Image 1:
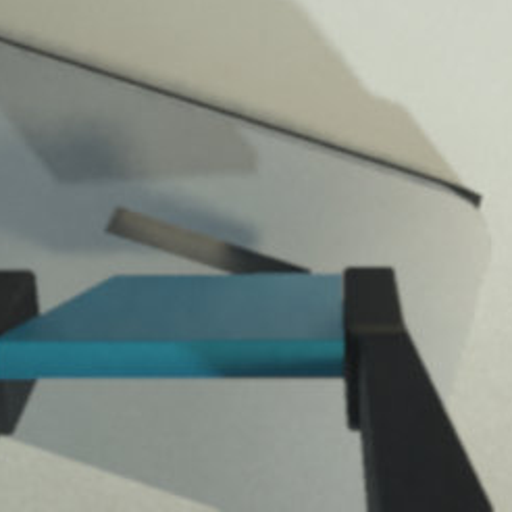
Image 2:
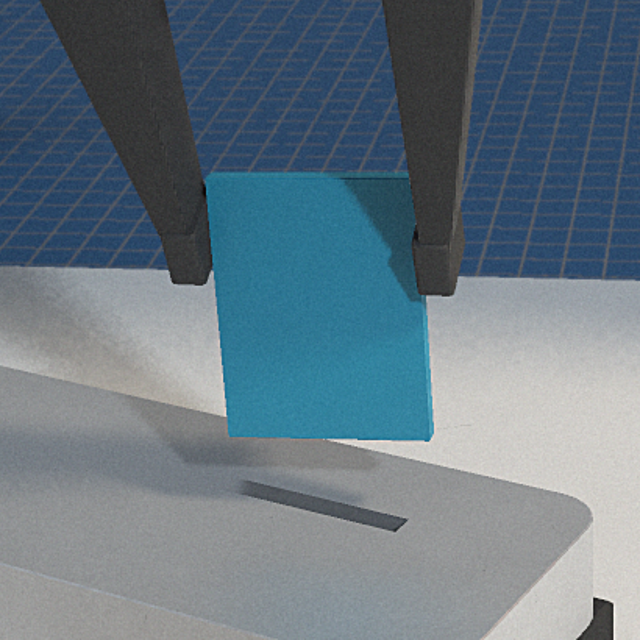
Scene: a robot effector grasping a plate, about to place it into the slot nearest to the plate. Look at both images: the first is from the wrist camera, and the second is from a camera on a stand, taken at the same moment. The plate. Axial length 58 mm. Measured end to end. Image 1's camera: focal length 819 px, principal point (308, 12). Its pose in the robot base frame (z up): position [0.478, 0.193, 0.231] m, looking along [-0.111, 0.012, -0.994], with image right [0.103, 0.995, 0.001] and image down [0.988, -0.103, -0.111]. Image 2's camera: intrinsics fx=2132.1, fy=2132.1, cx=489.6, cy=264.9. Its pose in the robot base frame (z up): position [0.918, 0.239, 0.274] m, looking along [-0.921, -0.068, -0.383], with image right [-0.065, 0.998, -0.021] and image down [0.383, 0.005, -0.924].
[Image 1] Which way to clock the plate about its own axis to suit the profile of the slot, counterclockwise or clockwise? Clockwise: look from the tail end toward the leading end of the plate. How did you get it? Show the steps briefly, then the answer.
Across its leading end, its midline runs from (114, 286) to (341, 285)
Matched to the slot, that would run from (121, 250) to (335, 323)
So it's rolled about 18° counterclockwise
Answer: clockwise

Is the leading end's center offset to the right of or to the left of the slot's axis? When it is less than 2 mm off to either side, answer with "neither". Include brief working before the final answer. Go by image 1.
Leading end at (227, 286), slot at (207, 250)
Gap along the axis ≈ 19.0 mm
Pushed straight in, it lands at (235, 267)
Its miss has a component of 28.3 px right
Scale that way ≈ 4.58 px/mm
Offset = 28.3 / 4.58 = 6.2 mm
Answer: right

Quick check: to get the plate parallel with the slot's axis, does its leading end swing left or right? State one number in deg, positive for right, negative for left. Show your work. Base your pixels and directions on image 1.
Leading end at (227, 286)
50 mm back along its center line: (178, 344)
If it were straight, that would be at (191, 368)
The difference has a component of 13.0 px left
At about 7.43 px/mm, that's 13.0 / 7.43 = 1.7 mm
Its tail end leans asin(1.7 / 50) = 2° that way, so its leading end points right
Answer: -2

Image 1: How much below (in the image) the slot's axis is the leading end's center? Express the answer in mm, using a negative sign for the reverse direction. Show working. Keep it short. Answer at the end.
Leading end at (227, 286), slot at (207, 250)
Gap along the axis ≈ 19.0 mm
Pushed straight in, it lands at (235, 267)
Its miss has a component of 16.3 px toward the bottom of the picture
Scale that way ≈ 4.7 px/mm
Offset = 16.3 / 4.7 = 3.5 mm
Answer: 3.5

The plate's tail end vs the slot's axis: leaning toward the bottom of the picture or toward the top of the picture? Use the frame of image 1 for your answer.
up
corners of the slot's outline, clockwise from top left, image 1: (113, 204), (311, 269), (303, 297), (104, 231)
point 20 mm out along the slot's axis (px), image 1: (195, 269)
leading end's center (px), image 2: (331, 435)
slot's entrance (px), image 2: (311, 503)
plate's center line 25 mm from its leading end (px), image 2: (322, 326)
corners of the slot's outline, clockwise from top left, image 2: (217, 488), (232, 476), (409, 519), (395, 532)
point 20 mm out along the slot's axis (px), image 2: (306, 422)
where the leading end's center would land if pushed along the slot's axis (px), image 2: (335, 513)

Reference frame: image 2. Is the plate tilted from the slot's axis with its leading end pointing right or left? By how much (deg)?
right, 1 degree

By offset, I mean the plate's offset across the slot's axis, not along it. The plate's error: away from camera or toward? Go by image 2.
Toward the camera.

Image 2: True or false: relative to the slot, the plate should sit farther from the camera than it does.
True
